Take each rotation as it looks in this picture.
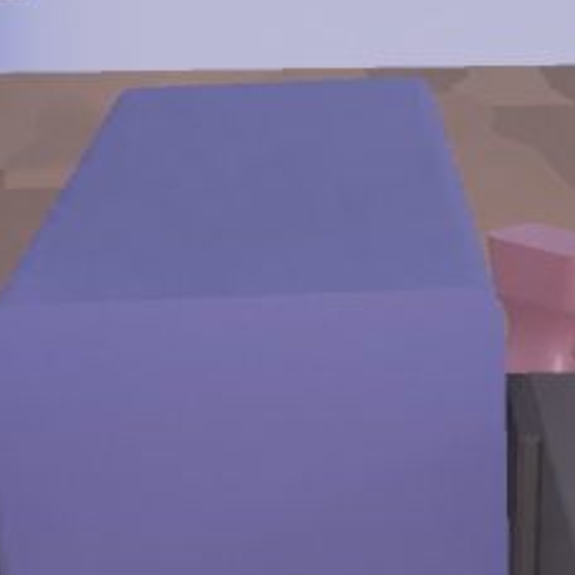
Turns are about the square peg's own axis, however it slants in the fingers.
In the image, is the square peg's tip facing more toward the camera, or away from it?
away
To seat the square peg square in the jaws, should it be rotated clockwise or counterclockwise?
clockwise
